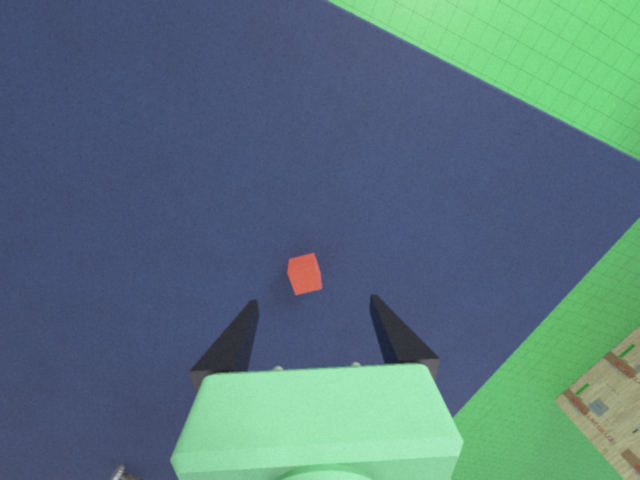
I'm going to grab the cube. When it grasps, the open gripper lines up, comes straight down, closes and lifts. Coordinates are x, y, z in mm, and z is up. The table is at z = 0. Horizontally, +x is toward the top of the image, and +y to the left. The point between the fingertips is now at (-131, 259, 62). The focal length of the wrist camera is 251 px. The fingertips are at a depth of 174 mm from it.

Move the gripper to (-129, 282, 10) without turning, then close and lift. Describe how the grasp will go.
It's held firmly, and lifts cleanly.
